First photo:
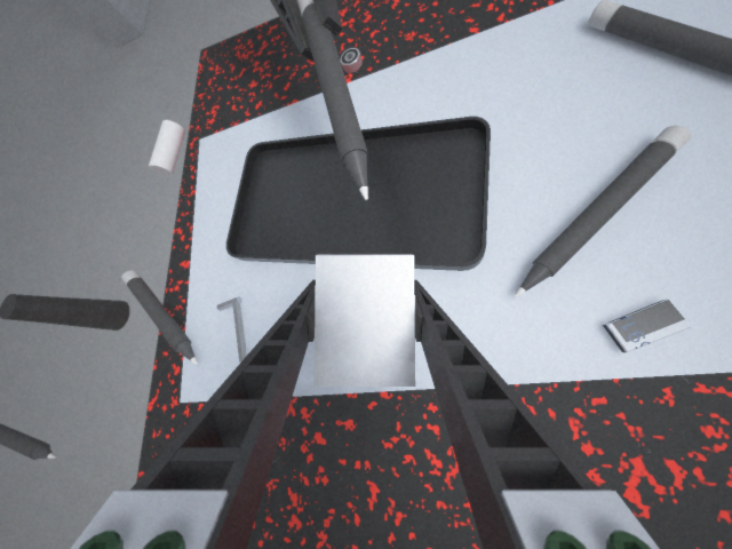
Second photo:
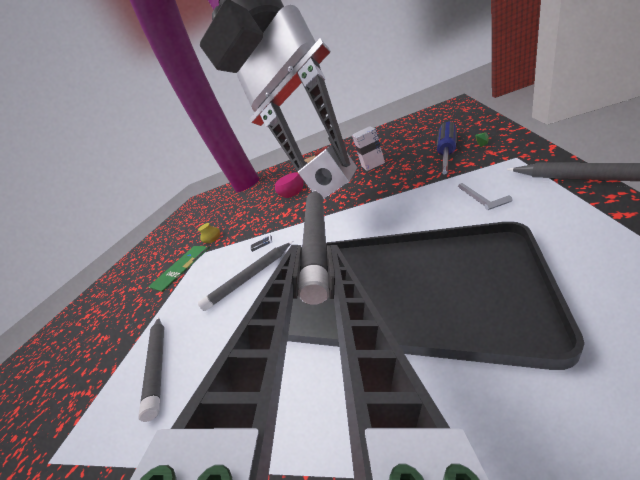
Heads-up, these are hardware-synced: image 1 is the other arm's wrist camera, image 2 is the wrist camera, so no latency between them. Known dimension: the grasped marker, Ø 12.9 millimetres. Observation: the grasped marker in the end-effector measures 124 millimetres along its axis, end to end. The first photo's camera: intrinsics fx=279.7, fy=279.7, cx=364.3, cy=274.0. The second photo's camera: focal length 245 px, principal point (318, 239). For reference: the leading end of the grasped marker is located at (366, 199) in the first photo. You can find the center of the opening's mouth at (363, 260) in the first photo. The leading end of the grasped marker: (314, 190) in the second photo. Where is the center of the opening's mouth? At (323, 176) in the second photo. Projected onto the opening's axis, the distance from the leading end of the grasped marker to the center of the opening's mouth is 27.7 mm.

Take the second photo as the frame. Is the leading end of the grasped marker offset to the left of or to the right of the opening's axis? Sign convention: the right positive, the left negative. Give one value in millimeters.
0
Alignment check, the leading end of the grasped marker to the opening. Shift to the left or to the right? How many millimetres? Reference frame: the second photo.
0 mm
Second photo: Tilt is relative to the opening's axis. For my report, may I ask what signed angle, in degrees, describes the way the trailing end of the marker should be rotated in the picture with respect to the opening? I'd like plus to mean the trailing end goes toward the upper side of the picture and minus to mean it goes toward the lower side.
-2°
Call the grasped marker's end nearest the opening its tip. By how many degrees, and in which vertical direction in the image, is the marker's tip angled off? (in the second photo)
2° down
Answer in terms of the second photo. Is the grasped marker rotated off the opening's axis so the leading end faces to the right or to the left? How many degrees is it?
Left, 17°
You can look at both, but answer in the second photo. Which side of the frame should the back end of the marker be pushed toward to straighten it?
Left
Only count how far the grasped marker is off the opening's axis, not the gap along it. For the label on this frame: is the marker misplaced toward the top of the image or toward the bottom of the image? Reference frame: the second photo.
Bottom
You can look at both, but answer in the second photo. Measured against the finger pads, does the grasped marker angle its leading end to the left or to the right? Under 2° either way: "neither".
neither
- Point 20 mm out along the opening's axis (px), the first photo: (363, 214)
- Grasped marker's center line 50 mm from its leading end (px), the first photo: (340, 109)
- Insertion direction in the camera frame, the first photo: [0.00, 1.00, -0.08]
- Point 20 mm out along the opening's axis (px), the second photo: (317, 184)
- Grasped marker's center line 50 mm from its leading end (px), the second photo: (314, 216)
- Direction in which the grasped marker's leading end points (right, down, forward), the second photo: [-0.01, -0.51, 0.86]
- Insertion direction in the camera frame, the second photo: [0.29, -0.52, 0.81]
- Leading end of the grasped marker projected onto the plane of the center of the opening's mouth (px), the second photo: (323, 180)
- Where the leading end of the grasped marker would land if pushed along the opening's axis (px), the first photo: (366, 261)
